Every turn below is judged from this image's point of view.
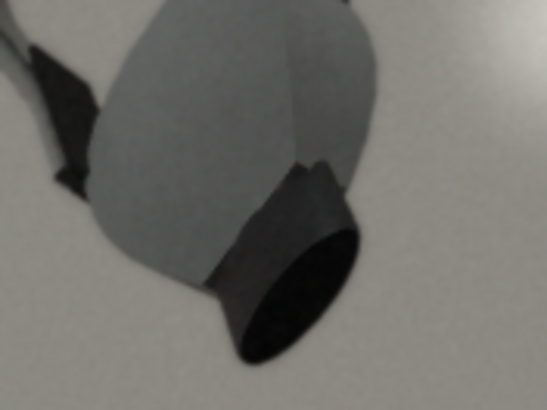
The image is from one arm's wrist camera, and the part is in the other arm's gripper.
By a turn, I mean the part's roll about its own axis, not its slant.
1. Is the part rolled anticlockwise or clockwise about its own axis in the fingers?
Anticlockwise
